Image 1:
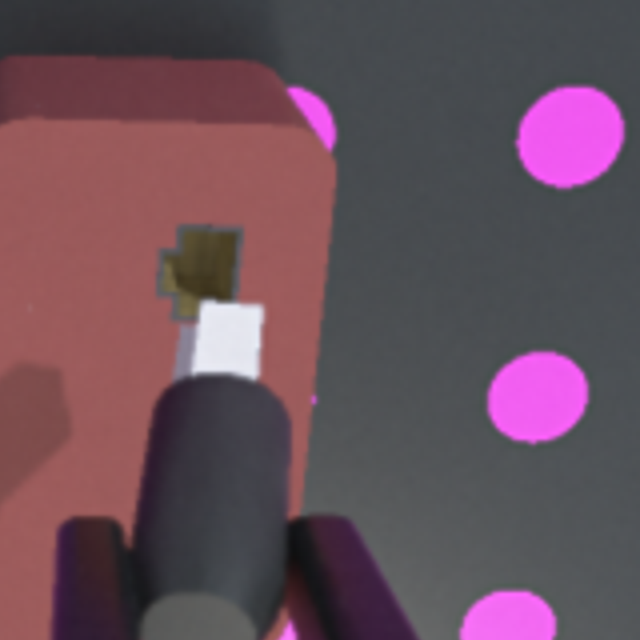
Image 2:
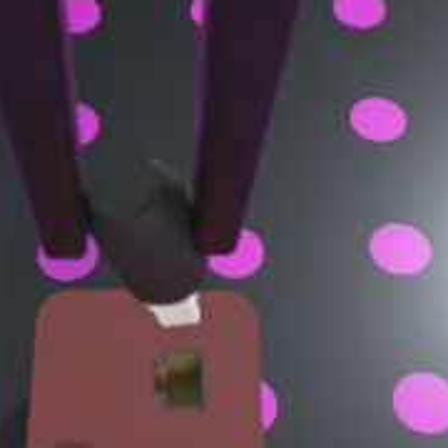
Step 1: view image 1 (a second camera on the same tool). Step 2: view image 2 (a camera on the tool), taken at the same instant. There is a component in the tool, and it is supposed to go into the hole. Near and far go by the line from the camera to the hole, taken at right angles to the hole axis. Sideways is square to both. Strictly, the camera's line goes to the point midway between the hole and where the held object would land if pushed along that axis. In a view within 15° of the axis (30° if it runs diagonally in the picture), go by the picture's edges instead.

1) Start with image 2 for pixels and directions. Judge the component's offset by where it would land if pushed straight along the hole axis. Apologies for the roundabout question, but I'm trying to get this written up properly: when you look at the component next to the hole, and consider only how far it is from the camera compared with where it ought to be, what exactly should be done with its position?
Move it closer to the camera

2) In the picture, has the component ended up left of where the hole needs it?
Yes

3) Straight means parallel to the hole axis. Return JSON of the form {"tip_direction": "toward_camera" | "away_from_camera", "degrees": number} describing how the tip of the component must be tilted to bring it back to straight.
{"tip_direction": "toward_camera", "degrees": 12}

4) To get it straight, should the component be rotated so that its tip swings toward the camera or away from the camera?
Toward the camera

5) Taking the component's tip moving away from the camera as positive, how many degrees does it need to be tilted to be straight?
-12°

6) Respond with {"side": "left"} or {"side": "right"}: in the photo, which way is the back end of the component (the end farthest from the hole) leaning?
{"side": "left"}
